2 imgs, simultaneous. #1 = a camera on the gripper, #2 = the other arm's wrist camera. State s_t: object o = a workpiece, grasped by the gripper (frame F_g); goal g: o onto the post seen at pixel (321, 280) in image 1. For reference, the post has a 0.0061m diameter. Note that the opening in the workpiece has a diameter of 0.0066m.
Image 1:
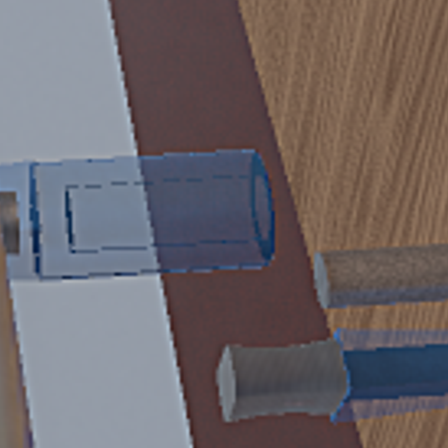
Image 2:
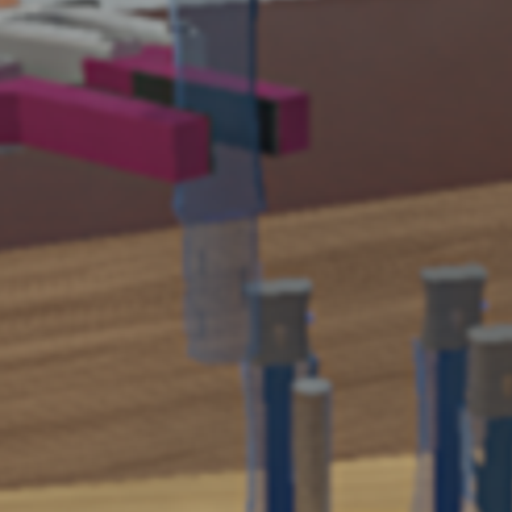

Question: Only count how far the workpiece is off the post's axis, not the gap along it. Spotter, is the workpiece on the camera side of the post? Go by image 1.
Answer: Yes

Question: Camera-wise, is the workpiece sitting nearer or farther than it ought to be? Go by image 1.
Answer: nearer
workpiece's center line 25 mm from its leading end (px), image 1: [26, 222]

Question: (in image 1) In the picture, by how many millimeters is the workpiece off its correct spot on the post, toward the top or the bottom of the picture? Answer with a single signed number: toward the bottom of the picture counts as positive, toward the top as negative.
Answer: -7.9 mm

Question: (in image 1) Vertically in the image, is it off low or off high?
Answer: High
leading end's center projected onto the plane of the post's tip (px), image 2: [225, 399]
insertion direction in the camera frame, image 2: [0.04, 0.95, 0.30]
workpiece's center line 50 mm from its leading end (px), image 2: [214, 46]
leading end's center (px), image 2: [223, 351]
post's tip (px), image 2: [311, 385]
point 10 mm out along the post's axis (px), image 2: [311, 329]
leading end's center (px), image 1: [261, 207]
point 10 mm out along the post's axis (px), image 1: [232, 285]
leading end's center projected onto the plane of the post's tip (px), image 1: [339, 202]

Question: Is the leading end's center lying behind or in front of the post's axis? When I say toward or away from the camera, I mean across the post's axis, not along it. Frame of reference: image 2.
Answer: in front

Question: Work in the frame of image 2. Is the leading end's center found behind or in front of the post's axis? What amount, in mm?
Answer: in front, 4.9 mm
